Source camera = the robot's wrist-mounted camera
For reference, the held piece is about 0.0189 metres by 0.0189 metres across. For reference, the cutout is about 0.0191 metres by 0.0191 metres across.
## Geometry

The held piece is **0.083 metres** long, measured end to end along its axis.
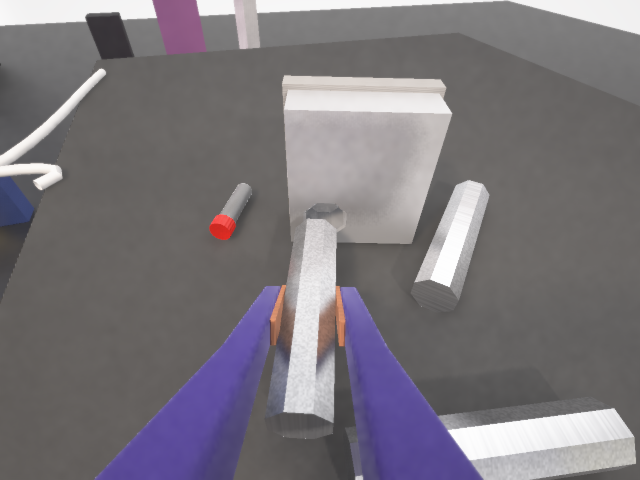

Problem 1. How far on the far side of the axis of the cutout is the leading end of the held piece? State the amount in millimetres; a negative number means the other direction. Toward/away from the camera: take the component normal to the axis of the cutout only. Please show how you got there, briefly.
Tip at [316, 234], cutout at [324, 219]
Gap along the axis ≈ 11.5 mm
Pushed straight in, it lands at [316, 218]
Its miss has a component of 0.8 px closer to the camera
Scale that way ≈ 1.52 px/mm
Offset = 0.8 / 1.52 = 0.5 mm
Answer: -0.5
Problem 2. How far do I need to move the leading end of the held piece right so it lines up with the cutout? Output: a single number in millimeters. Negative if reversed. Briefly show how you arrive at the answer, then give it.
Tip at [316, 234], cutout at [324, 219]
Gap along the axis ≈ 11.5 mm
Pushed straight in, it lands at [316, 218]
Its miss has a component of 8.6 px left
Scale that way ≈ 2.02 px/mm
Offset = 8.6 / 2.02 = 4.3 mm
Answer: 4.3
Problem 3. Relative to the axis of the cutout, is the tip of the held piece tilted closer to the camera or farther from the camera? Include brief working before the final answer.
If it were straight, the held piece would be seen about 44° from end-on
It's seen about 41° from end-on
Its back end leans 44 - 41 = 3° closer to the camera, so its tip points farther from the camera
Answer: farther
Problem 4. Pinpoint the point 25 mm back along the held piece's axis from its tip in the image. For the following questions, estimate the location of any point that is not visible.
[312, 274]
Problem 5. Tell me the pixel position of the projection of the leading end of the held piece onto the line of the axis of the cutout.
[325, 235]
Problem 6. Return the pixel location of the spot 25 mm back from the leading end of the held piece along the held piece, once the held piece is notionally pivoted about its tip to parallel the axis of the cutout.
[315, 276]
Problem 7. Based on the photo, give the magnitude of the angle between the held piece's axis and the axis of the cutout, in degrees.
4
